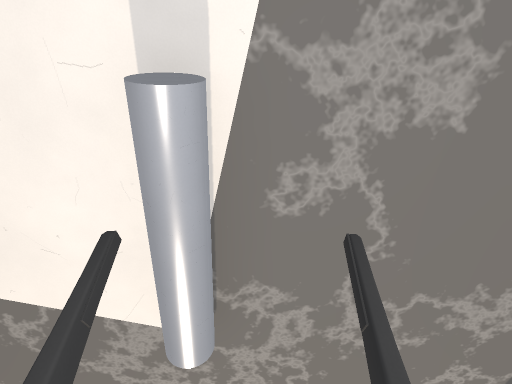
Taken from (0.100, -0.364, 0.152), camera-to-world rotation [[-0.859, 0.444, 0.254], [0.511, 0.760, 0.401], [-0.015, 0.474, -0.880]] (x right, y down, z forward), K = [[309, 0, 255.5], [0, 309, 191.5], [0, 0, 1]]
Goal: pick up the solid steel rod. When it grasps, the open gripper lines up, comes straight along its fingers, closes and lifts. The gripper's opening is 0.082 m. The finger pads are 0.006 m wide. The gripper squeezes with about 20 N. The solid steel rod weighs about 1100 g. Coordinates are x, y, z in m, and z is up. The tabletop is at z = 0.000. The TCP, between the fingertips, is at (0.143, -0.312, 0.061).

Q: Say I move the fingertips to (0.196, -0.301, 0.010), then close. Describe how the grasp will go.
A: It's held firmly, and lifts cleanly.
